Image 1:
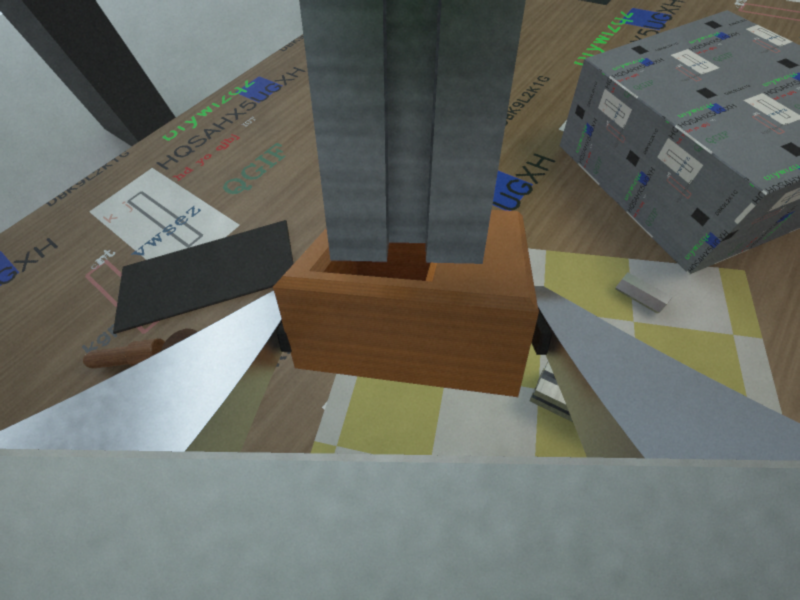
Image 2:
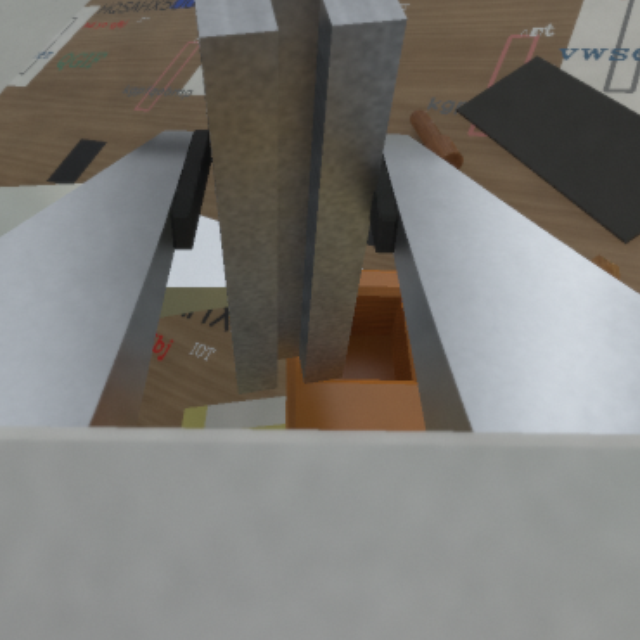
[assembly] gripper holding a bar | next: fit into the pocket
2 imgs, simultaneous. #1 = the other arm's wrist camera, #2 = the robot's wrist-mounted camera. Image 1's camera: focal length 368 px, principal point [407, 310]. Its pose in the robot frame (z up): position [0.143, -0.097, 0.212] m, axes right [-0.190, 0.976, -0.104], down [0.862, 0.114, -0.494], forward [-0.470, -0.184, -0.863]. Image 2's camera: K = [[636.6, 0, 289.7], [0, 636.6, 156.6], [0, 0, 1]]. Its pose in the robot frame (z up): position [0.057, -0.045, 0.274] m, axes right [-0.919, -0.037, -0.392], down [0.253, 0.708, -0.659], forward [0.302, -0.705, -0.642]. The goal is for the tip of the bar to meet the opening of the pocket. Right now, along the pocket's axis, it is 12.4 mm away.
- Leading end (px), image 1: [407, 229]
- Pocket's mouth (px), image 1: [383, 247]
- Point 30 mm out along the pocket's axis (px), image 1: [374, 84]
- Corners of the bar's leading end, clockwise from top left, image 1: [350, 203], [465, 206], [482, 263], [330, 260]
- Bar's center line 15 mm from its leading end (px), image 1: [409, 120]
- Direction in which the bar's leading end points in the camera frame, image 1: [-0.02, 0.80, 0.60]
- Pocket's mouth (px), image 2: [361, 331]
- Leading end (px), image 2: [282, 337]
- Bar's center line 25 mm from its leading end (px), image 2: [283, 269]
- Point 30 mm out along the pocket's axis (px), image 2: [378, 251]
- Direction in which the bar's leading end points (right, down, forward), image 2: [-0.02, 0.68, 0.74]
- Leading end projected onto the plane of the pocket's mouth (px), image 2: [281, 367]
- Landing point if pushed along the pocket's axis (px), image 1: [408, 297]
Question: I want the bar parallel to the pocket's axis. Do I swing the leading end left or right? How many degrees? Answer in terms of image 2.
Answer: 0°
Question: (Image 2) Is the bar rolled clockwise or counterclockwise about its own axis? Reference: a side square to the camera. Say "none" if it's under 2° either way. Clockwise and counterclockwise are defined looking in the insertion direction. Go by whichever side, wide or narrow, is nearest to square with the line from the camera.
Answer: Counterclockwise
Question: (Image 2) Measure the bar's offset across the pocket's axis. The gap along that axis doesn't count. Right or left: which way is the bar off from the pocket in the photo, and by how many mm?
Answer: Left, 16.3 mm
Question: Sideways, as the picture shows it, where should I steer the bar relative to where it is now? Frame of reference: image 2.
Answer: Further right
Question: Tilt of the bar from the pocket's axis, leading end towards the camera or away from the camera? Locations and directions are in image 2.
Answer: Away
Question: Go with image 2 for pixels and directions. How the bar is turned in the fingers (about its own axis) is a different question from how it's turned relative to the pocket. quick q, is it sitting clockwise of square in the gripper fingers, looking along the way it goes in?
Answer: no
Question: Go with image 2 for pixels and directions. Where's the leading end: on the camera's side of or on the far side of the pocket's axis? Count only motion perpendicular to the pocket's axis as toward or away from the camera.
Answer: Camera's side
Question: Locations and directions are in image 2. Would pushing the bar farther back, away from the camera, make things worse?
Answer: No
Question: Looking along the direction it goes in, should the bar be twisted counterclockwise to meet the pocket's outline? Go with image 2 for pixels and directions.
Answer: No.
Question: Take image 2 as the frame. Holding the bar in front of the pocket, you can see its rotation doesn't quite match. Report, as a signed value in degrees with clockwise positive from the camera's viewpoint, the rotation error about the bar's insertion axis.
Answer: -10 degrees
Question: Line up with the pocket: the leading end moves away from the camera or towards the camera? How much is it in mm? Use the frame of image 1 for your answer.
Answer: 19.3 mm away
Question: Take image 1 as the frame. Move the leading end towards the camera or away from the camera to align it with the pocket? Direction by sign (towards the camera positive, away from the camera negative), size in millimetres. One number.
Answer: -19.3
